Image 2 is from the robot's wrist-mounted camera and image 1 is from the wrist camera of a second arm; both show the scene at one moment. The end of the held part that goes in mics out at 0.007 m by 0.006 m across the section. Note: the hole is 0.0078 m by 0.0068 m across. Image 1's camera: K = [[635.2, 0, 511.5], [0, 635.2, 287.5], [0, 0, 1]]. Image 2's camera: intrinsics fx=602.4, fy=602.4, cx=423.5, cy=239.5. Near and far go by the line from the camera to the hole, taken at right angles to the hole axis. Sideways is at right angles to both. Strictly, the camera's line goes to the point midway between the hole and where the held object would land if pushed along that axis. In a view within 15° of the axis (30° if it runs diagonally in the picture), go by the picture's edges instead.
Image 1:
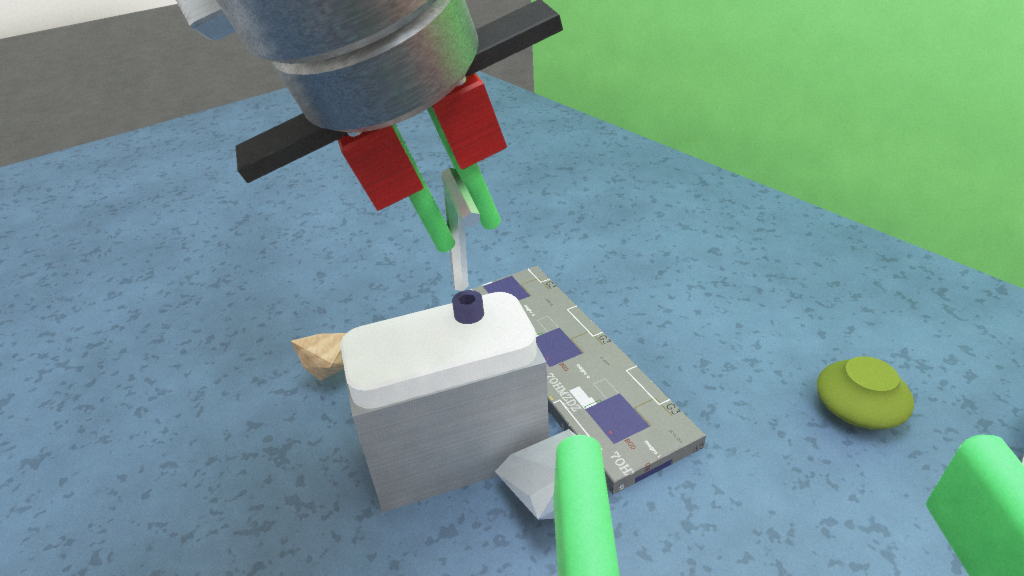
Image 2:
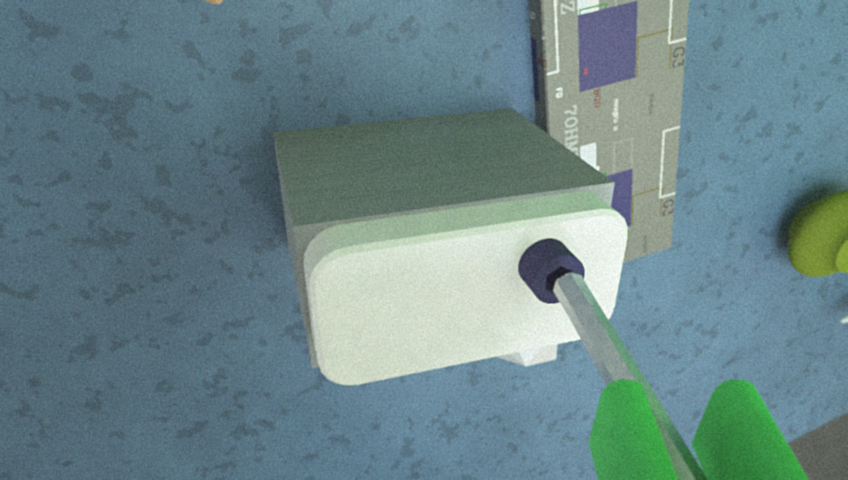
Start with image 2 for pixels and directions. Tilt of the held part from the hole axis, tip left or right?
Right
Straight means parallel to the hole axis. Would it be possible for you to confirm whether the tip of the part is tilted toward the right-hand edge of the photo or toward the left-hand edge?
It is tilted toward the right-hand edge.
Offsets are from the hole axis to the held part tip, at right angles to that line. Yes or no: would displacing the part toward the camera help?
No
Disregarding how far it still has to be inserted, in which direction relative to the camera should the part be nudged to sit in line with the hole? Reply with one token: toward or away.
away
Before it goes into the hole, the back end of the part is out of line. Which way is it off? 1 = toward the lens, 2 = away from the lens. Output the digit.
2
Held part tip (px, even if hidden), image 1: x=460, y=285
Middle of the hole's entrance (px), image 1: x=467, y=299
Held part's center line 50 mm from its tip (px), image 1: x=453, y=200
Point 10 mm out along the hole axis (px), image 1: x=464, y=280
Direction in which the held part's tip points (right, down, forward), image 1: [-0.01, 0.63, 0.78]
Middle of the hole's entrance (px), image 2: x=559, y=280
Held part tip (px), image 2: x=566, y=281
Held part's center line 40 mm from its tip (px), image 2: x=663, y=446
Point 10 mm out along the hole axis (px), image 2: x=580, y=304
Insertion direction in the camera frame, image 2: [-0.28, -0.47, 0.83]
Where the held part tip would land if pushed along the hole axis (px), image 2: x=554, y=268
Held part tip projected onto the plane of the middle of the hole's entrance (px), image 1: x=461, y=295
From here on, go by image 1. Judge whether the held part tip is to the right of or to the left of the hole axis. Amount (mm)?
Left, 2.1 mm
